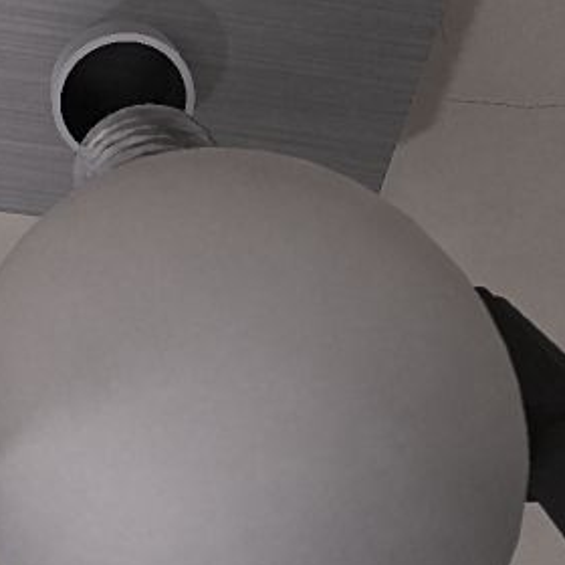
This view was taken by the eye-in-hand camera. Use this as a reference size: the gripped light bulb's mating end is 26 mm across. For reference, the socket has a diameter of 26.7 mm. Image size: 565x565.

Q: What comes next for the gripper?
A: It's lined up and straight, so slide it straight in.
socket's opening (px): (123, 102)
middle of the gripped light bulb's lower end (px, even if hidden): (145, 170)
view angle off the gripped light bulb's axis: 26°
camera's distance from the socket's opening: 17.4 cm
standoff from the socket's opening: 35.3 mm
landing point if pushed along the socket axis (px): (123, 100)
